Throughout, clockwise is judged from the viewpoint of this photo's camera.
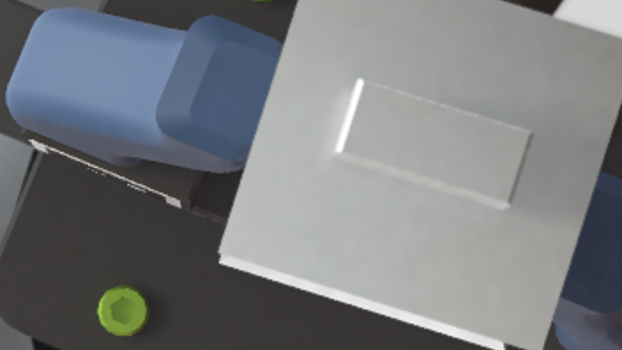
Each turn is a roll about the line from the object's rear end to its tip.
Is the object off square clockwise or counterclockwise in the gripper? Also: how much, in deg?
5 degrees counterclockwise
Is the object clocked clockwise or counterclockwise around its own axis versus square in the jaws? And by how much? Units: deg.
5 degrees counterclockwise
